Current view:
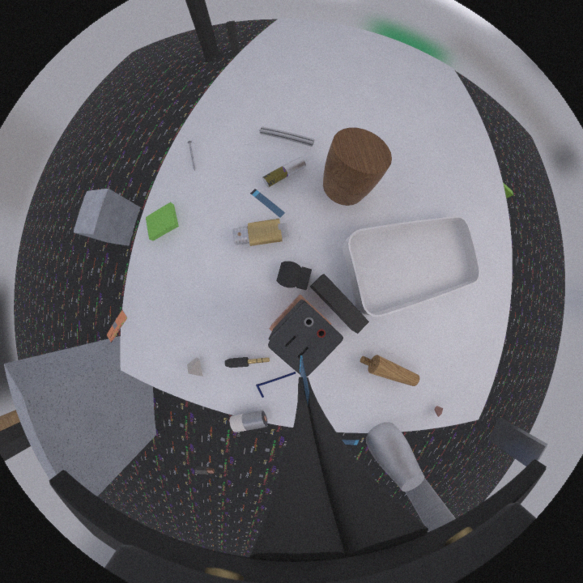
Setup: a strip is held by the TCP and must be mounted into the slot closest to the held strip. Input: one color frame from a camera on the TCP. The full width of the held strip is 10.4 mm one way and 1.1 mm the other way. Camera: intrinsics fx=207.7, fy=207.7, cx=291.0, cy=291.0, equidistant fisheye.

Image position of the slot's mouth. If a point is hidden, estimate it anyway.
[303, 352]

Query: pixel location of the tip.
[300, 360]

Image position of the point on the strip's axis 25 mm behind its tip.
[302, 373]

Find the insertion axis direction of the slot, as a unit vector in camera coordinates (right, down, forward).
[-0.01, 0.01, 1.00]

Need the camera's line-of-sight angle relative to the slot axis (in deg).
16

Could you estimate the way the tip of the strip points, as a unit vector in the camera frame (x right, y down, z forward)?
[-0.01, 0.02, 1.00]

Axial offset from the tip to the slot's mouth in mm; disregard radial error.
Hard to tell at this size: about 8 to 25 mm. A closer look would settle it.

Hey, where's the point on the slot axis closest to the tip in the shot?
[304, 356]

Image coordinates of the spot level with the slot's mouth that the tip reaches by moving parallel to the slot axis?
[299, 356]

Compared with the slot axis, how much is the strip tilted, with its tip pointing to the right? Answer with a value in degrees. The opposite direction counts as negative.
0

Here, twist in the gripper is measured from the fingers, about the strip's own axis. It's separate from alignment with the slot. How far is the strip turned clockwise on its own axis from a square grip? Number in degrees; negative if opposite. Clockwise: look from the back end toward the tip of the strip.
0

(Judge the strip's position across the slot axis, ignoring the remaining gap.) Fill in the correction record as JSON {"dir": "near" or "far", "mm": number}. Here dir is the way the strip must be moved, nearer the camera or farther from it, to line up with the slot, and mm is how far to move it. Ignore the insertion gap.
{"dir": "near", "mm": 2}

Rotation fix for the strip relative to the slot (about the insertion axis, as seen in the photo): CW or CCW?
CW

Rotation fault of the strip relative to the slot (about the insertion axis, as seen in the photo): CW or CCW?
CCW
